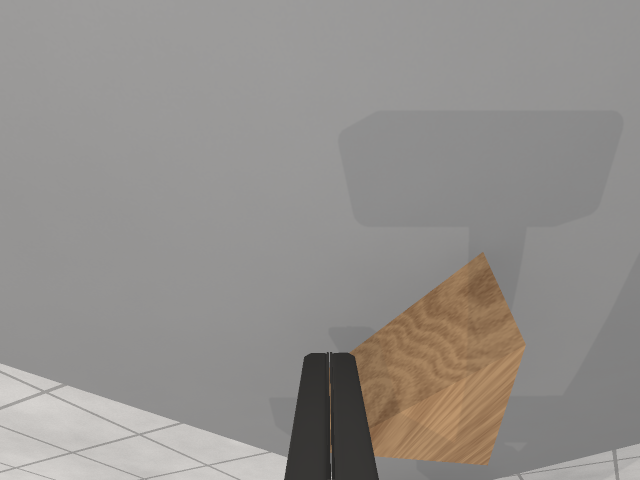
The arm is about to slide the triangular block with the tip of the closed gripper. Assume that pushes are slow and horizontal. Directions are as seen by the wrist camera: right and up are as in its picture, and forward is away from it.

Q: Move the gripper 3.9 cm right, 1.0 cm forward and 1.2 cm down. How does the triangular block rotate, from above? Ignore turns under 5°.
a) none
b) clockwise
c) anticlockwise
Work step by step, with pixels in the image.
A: The push goes from (329, 356) to (446, 382).
In the image, it goes mostly right.
The center of mass is at (427, 385). Projected to the push's height, it's at (428, 392).
The push's line passes above the center of mass.
Pushing right, above the center of mass, turns it clockwise.
Answer: b

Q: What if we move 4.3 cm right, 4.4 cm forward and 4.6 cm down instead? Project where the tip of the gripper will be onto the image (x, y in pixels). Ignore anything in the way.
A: (429, 433)

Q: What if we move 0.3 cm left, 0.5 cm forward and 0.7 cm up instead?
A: (318, 329)
